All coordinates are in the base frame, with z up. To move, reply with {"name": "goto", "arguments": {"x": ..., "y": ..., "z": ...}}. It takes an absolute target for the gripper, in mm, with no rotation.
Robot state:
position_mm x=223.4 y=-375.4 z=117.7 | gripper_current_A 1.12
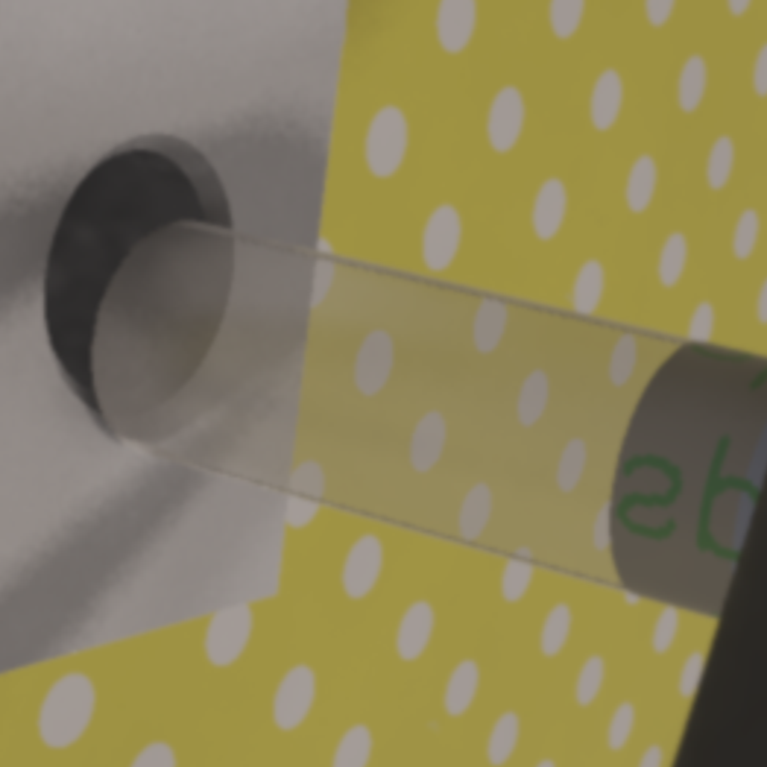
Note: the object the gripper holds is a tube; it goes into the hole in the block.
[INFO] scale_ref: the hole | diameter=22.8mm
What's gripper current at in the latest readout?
1.12 A
